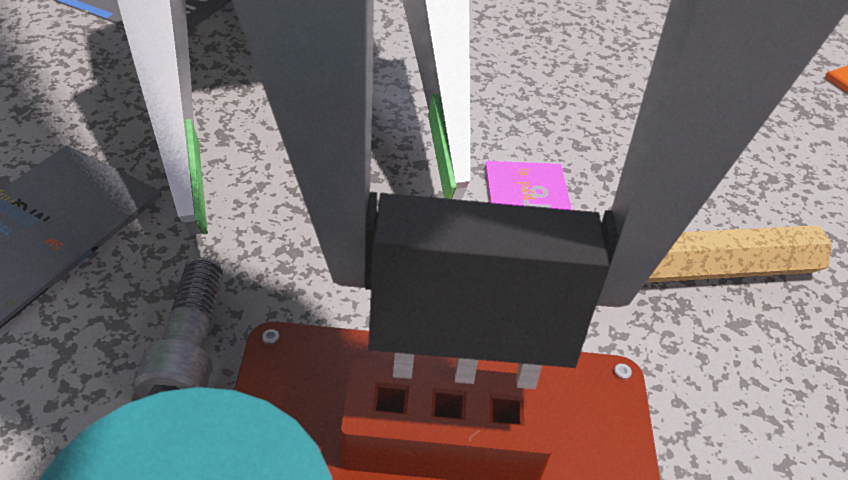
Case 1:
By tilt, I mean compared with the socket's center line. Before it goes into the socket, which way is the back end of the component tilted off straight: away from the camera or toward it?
The back end is tilted 4° away from the camera.
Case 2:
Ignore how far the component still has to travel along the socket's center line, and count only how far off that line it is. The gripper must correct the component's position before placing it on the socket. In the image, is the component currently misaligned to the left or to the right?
To the right
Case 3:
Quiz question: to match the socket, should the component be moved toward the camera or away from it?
Away from it
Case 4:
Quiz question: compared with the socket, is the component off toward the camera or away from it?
Toward it
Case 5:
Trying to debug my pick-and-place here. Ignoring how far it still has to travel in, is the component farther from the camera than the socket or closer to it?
Closer
